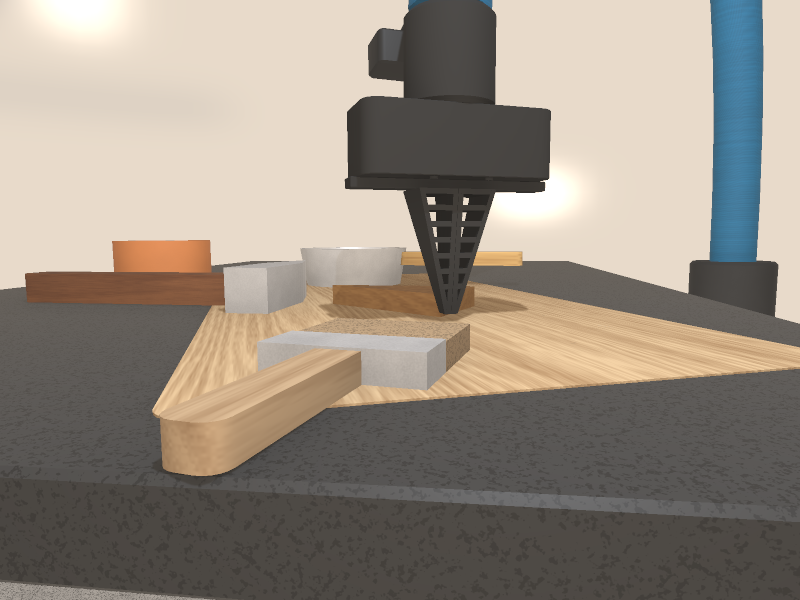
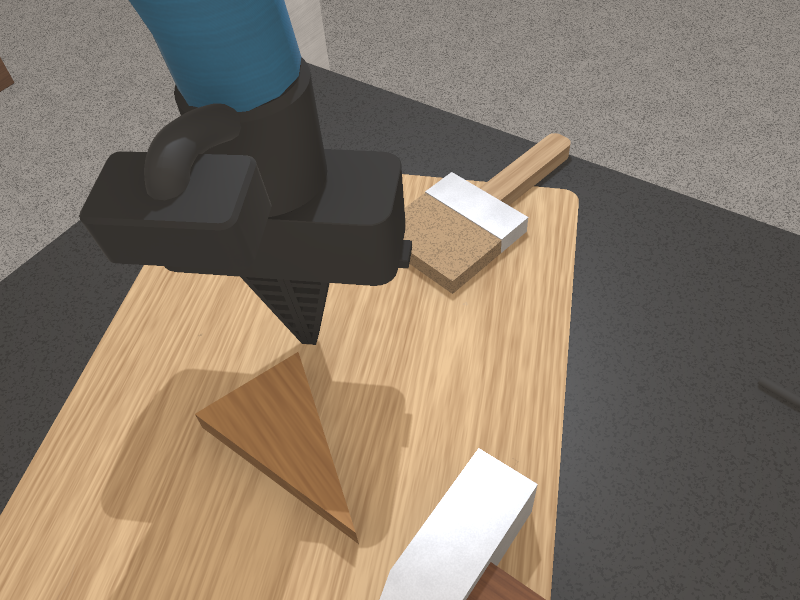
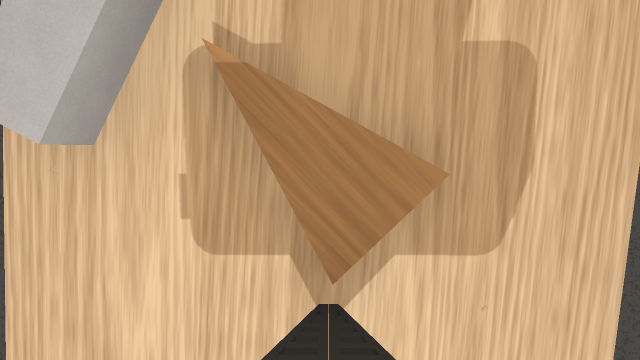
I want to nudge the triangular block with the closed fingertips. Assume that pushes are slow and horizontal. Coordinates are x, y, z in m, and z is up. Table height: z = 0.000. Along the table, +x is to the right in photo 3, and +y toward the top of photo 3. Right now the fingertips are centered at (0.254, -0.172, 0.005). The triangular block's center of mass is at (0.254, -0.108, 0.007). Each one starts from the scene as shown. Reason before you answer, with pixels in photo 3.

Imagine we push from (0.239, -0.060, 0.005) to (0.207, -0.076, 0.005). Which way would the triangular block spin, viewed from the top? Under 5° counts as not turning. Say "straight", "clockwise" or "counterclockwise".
Center of mass: (328, 166)
Path: (292, 45) to (213, 88)
Looking along the push, its line passes 0.050 m right of the center of mass.
Pushing on the right turns it counterclockwise.
Answer: counterclockwise

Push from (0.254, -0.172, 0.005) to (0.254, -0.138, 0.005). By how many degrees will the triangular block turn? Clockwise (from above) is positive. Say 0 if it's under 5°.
Center of mass: (328, 166)
Path: (328, 314) to (328, 236)
The line of the push goes through the center of mass.
That leaves almost no lever to turn it.
Answer: 0
